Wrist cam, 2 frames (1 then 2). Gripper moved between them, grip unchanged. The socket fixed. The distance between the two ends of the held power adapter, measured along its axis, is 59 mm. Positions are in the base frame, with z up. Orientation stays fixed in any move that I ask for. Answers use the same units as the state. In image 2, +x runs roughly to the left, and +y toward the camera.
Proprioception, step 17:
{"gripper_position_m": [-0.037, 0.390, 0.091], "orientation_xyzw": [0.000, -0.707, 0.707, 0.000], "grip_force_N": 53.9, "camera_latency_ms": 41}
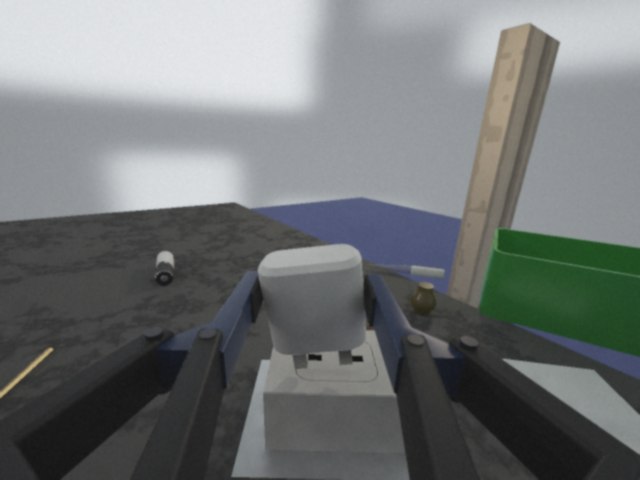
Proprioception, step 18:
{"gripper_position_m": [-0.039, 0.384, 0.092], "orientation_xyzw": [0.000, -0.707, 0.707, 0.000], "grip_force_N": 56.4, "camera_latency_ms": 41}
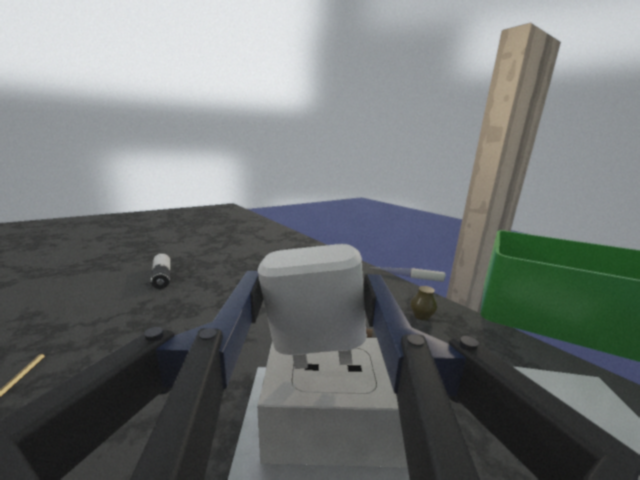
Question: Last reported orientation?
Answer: [0.000, -0.707, 0.707, 0.000]

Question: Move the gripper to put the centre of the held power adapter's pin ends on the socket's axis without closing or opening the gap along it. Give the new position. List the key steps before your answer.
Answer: Now at [-0.039, 0.384, 0.092]
Move by [-0.005, -0.004, 0.000]
x: -0.039 - 0.005 = -0.044
y: 0.384 - 0.004 = 0.380
z: 0.092 + 0.000 = 0.092
Answer: [-0.044, 0.380, 0.092]
